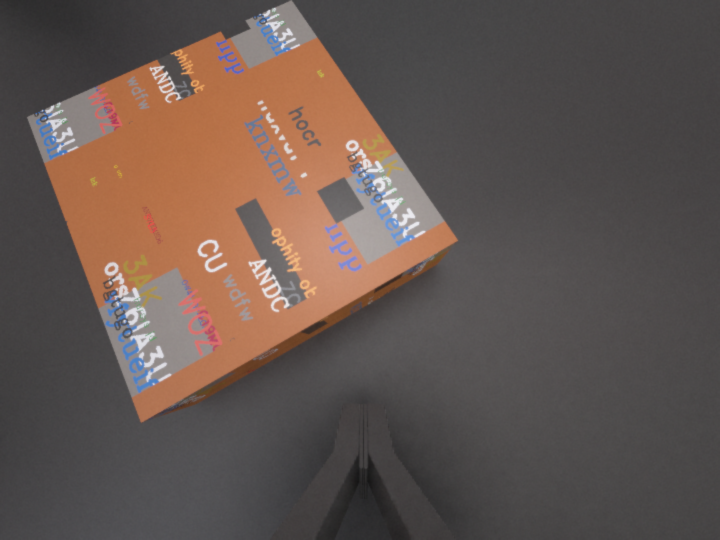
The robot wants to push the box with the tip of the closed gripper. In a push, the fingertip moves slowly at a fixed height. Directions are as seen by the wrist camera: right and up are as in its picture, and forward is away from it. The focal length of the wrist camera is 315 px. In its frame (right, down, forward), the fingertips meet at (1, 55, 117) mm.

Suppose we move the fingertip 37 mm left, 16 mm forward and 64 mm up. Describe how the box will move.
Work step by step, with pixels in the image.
The push goes from (363, 418) to (276, 249).
In the image, it goes mostly up.
The center of mass is at (245, 195).
The push's line passes through the center of mass.
Pushing up, through the center of mass, slides it with almost no turn.
Answer: It slides along with almost no turn.

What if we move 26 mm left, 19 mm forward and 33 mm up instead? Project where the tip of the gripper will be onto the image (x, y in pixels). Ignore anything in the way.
(302, 320)

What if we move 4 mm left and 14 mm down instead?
(354, 456)

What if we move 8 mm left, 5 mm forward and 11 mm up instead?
(342, 384)

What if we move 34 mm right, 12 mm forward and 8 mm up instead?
(445, 384)
